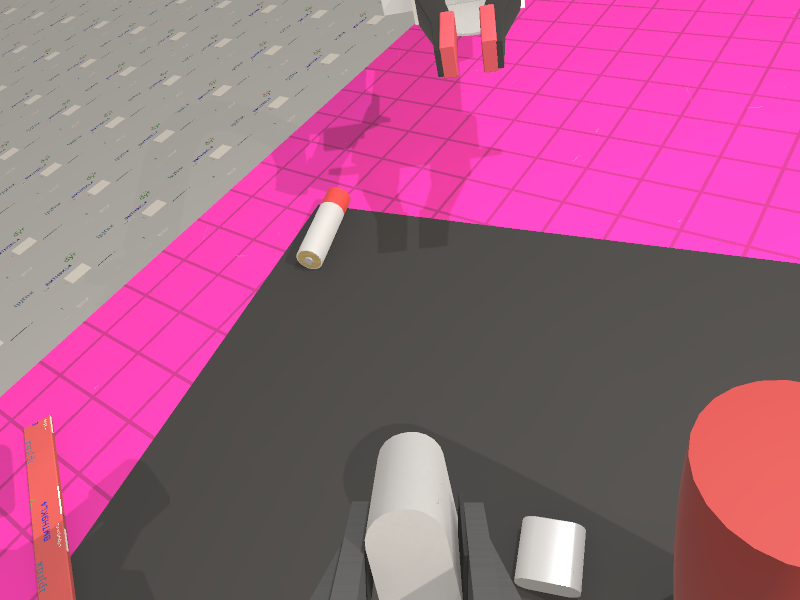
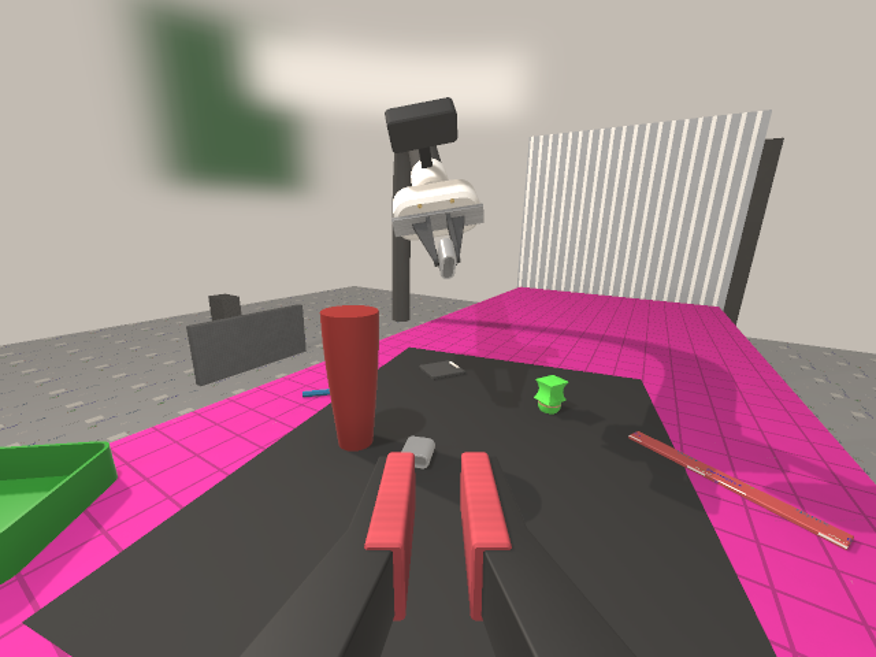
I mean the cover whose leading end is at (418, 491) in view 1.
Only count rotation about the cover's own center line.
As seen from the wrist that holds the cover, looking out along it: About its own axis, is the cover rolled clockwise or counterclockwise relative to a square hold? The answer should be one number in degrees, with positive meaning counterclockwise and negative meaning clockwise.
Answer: 12

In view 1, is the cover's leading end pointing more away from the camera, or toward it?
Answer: Away
